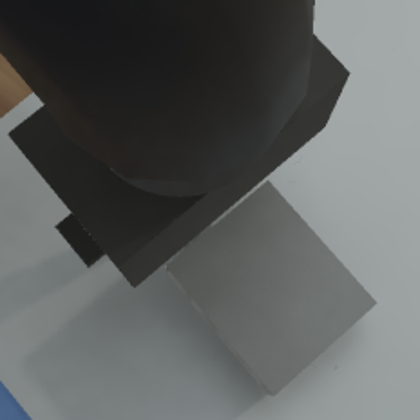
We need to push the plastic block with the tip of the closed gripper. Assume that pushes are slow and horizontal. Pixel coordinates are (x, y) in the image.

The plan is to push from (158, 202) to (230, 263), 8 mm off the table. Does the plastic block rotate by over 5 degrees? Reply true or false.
false
